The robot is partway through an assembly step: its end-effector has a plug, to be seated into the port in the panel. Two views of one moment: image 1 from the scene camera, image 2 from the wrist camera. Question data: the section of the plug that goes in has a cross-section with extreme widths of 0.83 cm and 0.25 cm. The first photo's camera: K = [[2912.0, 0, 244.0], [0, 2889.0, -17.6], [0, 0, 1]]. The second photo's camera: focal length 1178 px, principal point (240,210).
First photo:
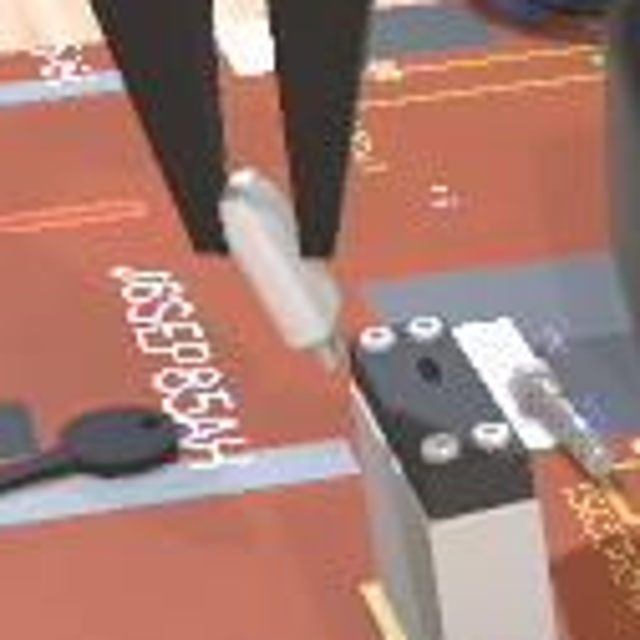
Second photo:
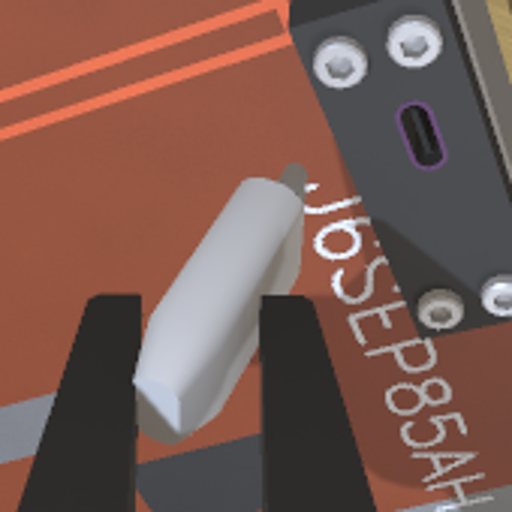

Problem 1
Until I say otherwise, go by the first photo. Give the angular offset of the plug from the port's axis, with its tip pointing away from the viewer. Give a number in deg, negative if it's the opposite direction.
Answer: -1.1
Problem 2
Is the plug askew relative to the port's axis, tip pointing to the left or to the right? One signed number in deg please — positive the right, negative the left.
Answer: 20.0
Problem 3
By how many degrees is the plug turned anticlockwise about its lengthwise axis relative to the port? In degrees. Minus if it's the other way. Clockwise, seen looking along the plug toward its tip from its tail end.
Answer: -23.9
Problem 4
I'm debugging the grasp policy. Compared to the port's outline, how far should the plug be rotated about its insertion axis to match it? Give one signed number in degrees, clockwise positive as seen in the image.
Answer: -23.9°
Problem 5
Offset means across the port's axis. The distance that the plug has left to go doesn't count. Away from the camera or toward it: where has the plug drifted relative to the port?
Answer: Toward it
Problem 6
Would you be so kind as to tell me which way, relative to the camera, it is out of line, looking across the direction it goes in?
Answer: Toward the camera
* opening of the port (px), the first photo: (429,370)
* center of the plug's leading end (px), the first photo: (336,358)
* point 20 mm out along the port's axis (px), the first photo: (414,260)
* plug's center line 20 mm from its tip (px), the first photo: (278,259)
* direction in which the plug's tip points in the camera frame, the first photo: [0.47, 0.83, 0.29]
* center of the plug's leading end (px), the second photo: (296,189)
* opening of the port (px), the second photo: (421,136)
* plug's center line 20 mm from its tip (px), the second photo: (221,308)
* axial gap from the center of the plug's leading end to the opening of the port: 0.53 cm
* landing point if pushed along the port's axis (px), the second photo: (298,160)
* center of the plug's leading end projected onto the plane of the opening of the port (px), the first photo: (340,387)
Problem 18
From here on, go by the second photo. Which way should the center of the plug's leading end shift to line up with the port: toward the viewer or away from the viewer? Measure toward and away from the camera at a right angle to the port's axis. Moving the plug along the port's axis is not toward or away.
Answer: toward
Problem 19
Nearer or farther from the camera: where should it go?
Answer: nearer
